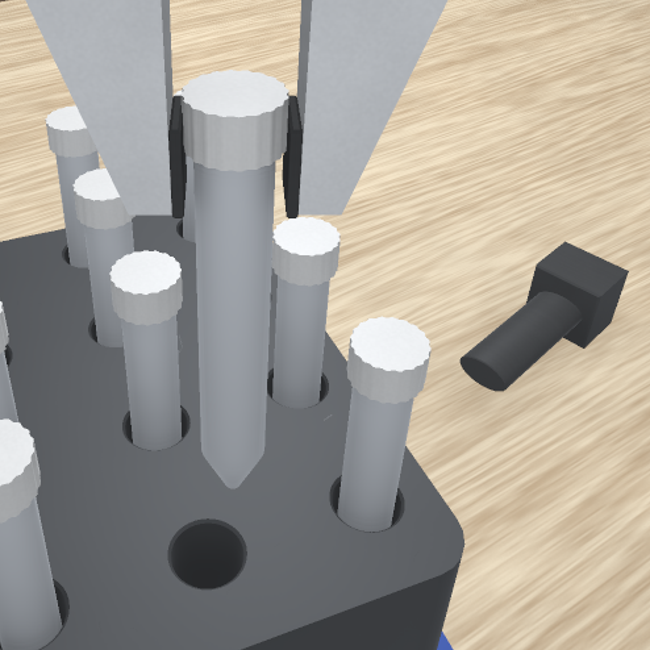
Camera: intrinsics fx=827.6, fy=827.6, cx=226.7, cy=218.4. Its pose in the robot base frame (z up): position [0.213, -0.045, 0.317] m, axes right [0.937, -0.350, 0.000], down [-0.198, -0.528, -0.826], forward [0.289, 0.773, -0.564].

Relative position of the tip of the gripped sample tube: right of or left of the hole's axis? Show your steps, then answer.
Tip at (232, 482), hole at (207, 553)
Gap along the axis ≈ 22.7 mm
Pushed straight in, it lands at (232, 542)
Its miss has a component of 25.1 px right
Scale that way ≈ 4.15 px/mm
Offset = 25.1 / 4.15 = 6.0 mm
So: Right
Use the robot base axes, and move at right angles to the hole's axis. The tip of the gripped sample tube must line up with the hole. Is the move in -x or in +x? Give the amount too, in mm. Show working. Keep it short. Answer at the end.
Move right ≈ -6.1 mm, along [0.94, -0.34, 0.00]
Move away from the camera ≈ -2.7 mm, along [0.34, 0.94, 0.00]
x: -6.1 × 0.94 + -2.7 × 0.34 = -6.7 mm
So: -x, 6.7 mm
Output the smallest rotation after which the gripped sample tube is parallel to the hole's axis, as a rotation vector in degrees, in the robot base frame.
[0, 0, 0]
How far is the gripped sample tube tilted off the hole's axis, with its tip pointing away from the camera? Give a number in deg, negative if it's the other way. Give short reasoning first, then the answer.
If it were straight, the gripped sample tube would be seen about 38° from end-on
It's seen about 38° from end-on
Its back end leans 38 - 38 = 0°
So: 0
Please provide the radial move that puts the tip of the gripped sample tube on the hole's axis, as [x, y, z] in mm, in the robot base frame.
[-6.6, -0.5, 0.0]
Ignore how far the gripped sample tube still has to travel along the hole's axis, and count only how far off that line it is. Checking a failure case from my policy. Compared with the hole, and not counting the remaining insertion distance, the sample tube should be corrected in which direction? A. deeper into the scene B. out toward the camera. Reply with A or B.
B
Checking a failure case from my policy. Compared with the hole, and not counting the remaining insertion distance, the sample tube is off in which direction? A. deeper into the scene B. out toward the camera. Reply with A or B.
A
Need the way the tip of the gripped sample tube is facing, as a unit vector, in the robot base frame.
[0.00, 0.00, -1.00]
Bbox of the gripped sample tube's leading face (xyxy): [225, 476, 240, 488]
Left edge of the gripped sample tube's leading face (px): (225, 482)
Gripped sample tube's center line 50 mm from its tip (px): (233, 315)
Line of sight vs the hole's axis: 34 degrees
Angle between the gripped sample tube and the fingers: 0 degrees
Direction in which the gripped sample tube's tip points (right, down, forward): [0.00, 0.83, 0.56]
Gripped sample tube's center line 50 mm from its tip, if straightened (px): (233, 315)
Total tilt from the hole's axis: 0 degrees
